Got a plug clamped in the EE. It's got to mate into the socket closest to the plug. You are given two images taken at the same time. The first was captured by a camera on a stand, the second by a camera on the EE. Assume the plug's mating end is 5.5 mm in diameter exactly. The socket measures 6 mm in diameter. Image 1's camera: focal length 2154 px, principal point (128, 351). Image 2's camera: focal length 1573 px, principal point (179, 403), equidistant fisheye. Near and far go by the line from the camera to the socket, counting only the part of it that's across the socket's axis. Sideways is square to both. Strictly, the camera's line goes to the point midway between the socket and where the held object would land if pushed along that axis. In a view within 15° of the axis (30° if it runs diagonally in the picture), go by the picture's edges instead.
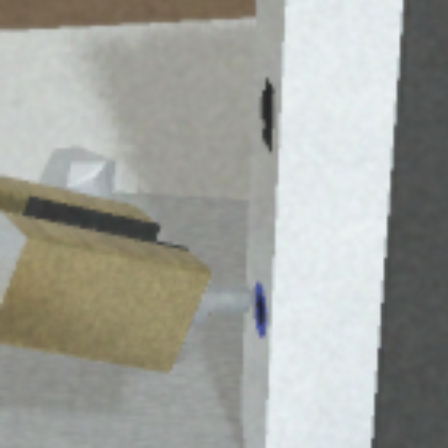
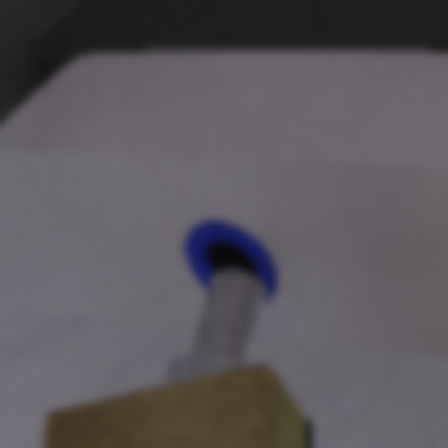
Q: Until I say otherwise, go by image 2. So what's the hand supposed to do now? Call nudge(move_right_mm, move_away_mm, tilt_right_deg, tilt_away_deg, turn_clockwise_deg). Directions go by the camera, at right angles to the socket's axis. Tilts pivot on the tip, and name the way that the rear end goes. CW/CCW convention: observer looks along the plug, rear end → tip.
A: nudge(-1.7, 1.8, -21, -5, 0)
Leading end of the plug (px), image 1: (247, 298)
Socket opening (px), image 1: (260, 309)
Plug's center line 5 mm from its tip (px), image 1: (224, 299)
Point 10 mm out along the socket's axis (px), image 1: (206, 313)
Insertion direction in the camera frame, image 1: [0.99, -0.07, 0.15]
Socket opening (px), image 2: (230, 264)
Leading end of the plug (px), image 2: (239, 281)
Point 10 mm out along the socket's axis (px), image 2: (178, 326)
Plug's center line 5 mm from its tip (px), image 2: (229, 325)
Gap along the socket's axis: 2.6 mm
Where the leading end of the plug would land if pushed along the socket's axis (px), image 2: (252, 265)
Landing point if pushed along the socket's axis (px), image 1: (260, 297)

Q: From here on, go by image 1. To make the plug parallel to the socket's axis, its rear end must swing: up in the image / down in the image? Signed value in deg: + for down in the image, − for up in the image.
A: 2

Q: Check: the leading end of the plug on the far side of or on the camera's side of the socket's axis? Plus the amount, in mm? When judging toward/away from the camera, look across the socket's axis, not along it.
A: Camera's side, 1.1 mm

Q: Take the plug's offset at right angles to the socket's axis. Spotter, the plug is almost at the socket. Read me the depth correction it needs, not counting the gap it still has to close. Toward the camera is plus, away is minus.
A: -1.1 mm

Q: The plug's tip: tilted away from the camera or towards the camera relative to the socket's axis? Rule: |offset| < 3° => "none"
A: Away
